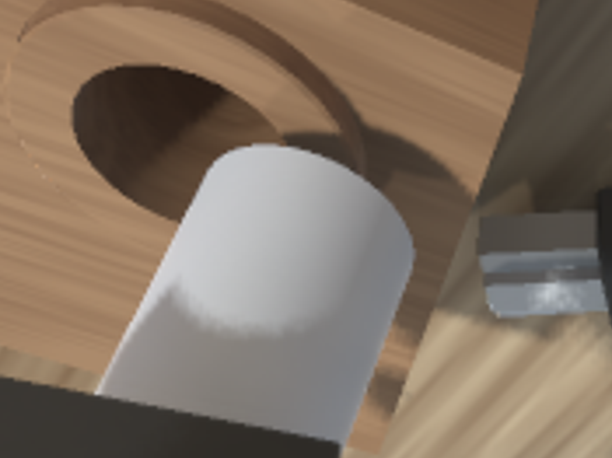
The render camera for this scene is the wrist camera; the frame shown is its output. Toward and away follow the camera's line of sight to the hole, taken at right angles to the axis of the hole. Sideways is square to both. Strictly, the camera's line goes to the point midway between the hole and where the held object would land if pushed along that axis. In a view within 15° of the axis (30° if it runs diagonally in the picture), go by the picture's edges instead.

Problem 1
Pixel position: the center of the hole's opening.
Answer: (187, 152)
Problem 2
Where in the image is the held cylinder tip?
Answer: (310, 227)
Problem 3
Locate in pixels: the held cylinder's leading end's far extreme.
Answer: (287, 285)
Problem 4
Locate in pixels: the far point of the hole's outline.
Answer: (168, 219)
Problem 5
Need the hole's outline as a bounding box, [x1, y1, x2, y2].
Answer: [71, 64, 297, 231]
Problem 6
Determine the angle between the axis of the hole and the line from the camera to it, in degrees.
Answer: 45°
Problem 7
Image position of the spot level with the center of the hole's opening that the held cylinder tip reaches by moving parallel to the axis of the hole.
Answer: (321, 190)
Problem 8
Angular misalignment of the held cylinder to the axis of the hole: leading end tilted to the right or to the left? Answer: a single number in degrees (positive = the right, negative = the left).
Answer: 4
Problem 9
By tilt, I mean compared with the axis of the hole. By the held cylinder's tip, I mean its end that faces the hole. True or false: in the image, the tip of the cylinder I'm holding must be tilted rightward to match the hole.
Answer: False
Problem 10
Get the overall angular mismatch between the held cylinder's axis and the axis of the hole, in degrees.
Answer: 5°
